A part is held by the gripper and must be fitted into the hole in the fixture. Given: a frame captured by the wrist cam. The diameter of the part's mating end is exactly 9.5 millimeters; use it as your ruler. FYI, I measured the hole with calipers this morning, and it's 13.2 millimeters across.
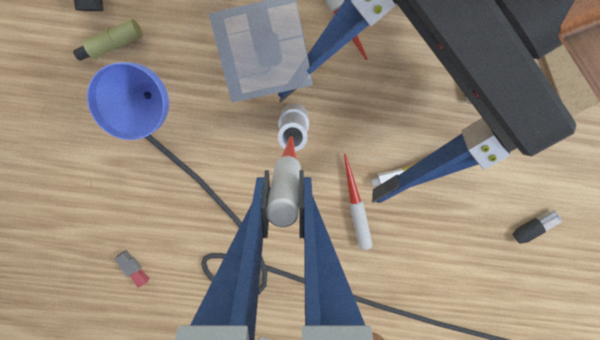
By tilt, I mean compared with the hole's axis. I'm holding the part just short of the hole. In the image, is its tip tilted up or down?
Up
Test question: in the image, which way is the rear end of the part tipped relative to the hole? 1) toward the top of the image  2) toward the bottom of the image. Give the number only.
2
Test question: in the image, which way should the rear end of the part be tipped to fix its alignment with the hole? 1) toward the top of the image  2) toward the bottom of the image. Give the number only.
1
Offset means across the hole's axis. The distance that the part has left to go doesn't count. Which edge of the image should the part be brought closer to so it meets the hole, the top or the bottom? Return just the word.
bottom
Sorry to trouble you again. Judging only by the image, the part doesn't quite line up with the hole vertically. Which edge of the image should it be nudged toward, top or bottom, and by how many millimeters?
Bottom, 6.2 mm
